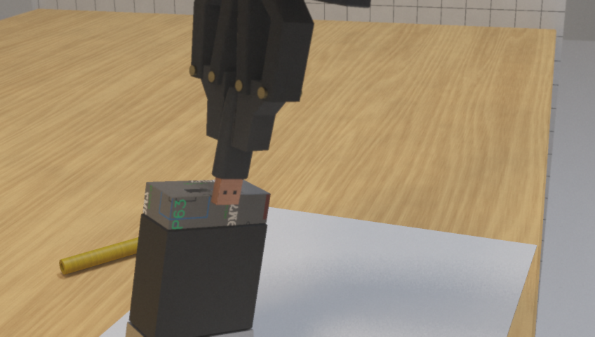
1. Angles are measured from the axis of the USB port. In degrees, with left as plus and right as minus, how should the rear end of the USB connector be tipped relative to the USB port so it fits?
+3°
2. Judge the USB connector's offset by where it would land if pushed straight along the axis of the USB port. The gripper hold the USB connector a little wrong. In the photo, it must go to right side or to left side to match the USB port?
Left side
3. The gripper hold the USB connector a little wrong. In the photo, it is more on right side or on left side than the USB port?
Right side
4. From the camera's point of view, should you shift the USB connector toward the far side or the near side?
The far side
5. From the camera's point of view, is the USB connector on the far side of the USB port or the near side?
The near side
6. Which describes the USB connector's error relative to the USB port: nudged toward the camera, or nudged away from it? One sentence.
It's nudged toward the camera.
